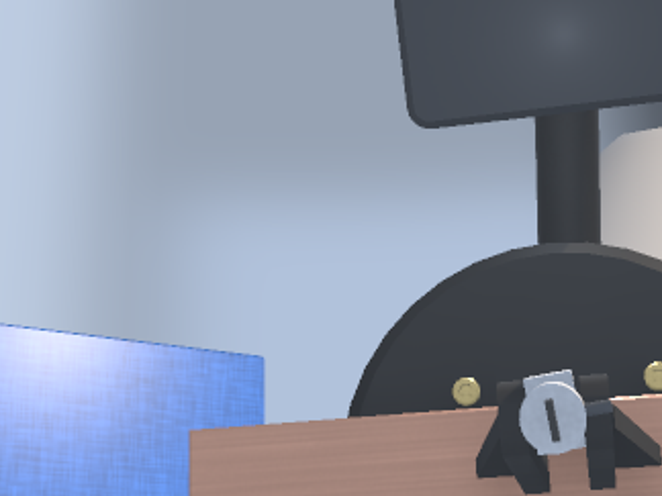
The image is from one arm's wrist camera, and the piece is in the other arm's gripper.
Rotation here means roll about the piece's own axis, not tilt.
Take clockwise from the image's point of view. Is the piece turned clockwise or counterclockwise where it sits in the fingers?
counterclockwise
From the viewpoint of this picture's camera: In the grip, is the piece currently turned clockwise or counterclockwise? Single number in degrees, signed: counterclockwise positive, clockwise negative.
6
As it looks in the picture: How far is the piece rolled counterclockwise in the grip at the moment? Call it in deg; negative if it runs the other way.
6
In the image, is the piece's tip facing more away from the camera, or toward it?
toward
